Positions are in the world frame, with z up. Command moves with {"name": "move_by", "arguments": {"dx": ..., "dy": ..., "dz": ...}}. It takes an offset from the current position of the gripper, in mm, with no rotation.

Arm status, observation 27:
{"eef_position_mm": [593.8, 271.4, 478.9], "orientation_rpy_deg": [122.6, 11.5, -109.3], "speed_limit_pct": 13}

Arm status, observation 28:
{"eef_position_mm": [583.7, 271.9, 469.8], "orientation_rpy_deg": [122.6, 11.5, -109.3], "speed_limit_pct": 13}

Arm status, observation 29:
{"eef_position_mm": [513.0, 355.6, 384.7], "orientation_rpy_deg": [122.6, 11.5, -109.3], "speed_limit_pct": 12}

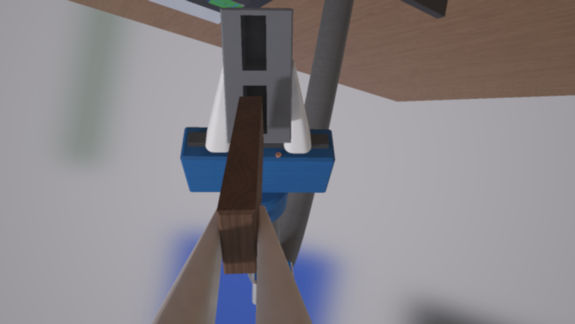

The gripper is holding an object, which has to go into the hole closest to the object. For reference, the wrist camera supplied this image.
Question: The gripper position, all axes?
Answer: [513.0, 355.6, 384.7]
